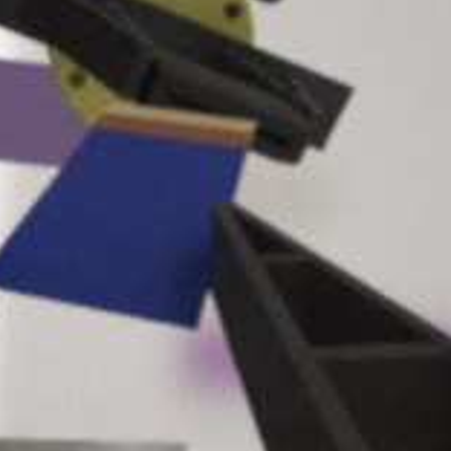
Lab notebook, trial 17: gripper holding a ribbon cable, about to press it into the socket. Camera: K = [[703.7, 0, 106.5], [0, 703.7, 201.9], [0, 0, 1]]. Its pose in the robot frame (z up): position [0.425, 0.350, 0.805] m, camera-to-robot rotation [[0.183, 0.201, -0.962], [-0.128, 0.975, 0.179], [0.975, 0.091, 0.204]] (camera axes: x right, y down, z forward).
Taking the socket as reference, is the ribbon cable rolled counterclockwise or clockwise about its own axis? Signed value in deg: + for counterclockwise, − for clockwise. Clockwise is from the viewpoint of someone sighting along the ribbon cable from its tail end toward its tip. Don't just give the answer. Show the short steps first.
Across its tip, its midline runs from (111, 105) to (254, 124)
Matched to the socket, that would run from (116, 83) to (247, 146)
So it's rolled about 19° counterclockwise
So: 19
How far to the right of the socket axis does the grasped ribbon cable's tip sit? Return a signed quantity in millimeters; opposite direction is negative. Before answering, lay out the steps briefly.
Tip at (181, 114), socket at (228, 119)
Gap along the axis ≈ 13.6 mm
Pushed straight in, it lands at (172, 98)
Its miss has a component of 57.3 px left
Scale that way ≈ 5.58 px/mm
Offset = 57.3 / 5.58 = 10.3 mm
So: -10.3
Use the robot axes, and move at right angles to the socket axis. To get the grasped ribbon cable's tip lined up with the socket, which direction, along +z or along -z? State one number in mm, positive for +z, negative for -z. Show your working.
Move right ≈ 10.3 mm, along [0.16, -0.13, 0.98]
Move toward the bottom of the picture ≈ 4.0 mm, along [-0.13, 0.98, 0.15]
z: 10.3 × 0.98 + 4.0 × 0.15 = 10.7 mm
So: 10.7
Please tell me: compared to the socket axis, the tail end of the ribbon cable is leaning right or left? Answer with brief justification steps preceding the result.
Tip at (181, 114)
50 mm back along its center line: (82, 301)
If it were straight, that would be at (248, 232)
The difference has a component of 159.6 px left
At about 10.37 px/mm, that's 159.6 / 10.37 = 15.4 mm
Its tail end leans asin(15.4 / 50) = 18° that way, so its tip points right
So: Left
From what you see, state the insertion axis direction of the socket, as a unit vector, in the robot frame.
[-0.98, -0.16, 0.14]
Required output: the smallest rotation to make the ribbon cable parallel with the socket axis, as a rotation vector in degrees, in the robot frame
[1, -16, -13]
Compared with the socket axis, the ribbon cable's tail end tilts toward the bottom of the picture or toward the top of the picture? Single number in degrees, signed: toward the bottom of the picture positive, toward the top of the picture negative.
10
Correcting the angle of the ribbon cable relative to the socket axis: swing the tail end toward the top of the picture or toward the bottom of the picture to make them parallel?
Up
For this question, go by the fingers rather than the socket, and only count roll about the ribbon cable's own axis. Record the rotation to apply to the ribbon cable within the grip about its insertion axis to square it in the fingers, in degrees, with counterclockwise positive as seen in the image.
+3°
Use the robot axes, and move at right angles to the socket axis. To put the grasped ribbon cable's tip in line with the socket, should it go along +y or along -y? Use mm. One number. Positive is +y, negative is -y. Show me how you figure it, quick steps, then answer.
Move right ≈ 10.3 mm, along [0.16, -0.13, 0.98]
Move toward the bottom of the picture ≈ 4.0 mm, along [-0.13, 0.98, 0.15]
y: 10.3 × -0.13 + 4.0 × 0.98 = 2.6 mm
So: 2.6
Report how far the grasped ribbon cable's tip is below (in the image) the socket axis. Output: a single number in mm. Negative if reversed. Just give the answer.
-4.0
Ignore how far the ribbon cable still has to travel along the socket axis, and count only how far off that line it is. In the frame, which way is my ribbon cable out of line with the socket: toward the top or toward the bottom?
top
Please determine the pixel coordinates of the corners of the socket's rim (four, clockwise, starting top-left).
(168, 91), (289, 140), (286, 147), (165, 99)
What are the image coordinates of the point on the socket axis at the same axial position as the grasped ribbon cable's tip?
(243, 138)
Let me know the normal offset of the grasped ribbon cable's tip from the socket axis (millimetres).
11.0
